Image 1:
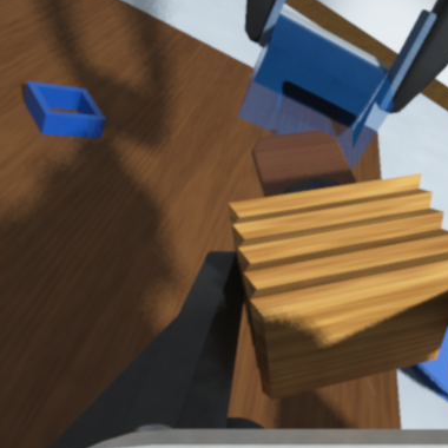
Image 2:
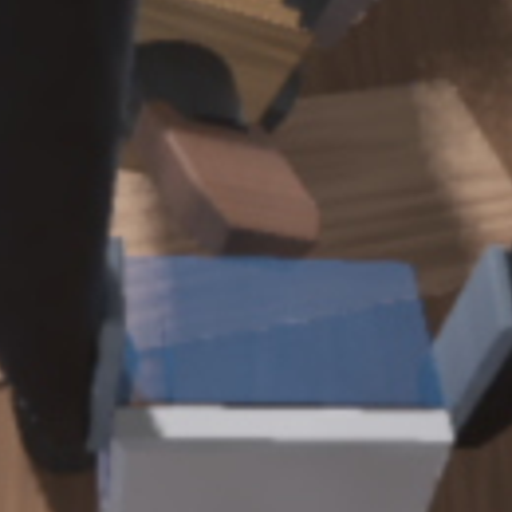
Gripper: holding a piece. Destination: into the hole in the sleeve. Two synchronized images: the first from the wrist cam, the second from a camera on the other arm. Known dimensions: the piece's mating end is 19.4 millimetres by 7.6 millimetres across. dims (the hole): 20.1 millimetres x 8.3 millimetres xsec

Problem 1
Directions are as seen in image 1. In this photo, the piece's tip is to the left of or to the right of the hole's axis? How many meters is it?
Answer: 0.005 m left
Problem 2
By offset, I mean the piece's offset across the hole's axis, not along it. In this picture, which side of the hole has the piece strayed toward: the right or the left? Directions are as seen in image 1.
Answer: It has strayed toward the left.
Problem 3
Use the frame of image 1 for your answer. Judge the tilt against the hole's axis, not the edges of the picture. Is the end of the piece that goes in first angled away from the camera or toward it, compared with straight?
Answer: toward
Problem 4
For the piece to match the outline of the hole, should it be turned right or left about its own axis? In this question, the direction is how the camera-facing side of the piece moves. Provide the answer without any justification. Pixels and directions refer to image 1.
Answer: right
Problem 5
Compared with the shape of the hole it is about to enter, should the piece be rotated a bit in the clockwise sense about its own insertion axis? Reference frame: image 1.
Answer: Yes
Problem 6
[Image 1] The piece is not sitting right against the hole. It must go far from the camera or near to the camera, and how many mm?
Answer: Near to the camera, by 1 mm.
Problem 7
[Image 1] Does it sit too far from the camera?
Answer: Yes.
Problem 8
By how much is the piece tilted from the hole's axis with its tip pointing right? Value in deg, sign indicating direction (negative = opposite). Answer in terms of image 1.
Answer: -18
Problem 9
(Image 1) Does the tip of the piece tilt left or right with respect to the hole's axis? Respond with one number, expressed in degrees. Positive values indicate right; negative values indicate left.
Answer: -18
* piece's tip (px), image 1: (290,143)
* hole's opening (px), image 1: (315,111)
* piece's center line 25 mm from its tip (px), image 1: (318,219)
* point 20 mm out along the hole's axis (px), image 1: (310,155)
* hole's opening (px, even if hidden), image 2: (247,326)
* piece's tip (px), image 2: (265,250)
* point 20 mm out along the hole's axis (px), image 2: (228,206)
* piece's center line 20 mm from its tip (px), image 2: (199,144)
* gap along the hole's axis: 0.015 m
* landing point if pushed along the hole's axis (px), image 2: (281,342)
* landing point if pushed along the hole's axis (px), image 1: (295,111)
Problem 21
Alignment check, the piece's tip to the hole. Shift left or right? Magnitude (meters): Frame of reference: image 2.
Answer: 0.003 m left
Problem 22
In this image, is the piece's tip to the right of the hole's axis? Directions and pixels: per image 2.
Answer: yes
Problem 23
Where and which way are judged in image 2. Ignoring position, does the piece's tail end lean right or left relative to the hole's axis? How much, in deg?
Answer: 17° left
